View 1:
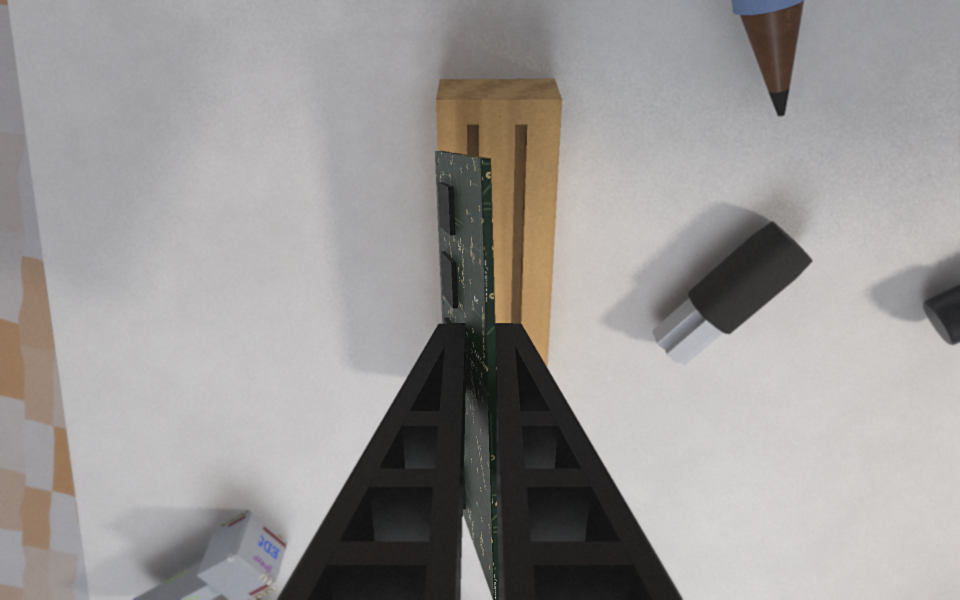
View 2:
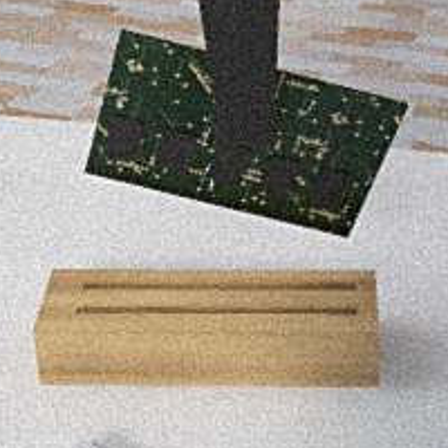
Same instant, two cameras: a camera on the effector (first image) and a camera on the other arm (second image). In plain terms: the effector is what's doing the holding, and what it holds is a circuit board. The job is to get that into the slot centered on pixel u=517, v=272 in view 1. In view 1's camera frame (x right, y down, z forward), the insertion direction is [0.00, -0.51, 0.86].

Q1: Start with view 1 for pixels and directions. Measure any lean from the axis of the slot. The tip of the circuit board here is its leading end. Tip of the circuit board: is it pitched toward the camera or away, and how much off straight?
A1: Away, 18°
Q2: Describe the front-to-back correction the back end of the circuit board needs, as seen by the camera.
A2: Leaning away from the camera
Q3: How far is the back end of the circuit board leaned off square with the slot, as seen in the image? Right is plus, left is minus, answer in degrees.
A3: 11°
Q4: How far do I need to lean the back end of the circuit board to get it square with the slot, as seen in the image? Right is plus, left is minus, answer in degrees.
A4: -11°
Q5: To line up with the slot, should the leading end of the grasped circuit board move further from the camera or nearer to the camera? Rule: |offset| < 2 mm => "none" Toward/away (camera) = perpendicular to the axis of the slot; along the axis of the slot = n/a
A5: none
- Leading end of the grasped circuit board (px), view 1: (445, 320)
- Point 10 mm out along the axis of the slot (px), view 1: (519, 292)
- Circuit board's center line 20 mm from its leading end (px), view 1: (460, 345)
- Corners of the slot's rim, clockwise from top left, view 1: (515, 126), (527, 126), (519, 391), (509, 391)
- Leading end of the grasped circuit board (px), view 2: (217, 204)
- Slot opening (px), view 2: (215, 310)
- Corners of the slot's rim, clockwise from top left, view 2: (79, 307), (355, 308), (355, 314), (77, 313)
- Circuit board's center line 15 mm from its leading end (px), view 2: (231, 165)
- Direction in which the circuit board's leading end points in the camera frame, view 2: [-0.25, 0.75, 0.61]
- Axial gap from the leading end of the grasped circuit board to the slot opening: 23 mm
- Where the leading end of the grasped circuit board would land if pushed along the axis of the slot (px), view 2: (221, 273)
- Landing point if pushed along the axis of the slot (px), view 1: (449, 271)
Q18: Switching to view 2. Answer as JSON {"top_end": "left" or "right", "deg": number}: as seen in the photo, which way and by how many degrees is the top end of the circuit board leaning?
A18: {"top_end": "right", "deg": 16}
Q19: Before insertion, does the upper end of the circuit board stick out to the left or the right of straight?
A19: right
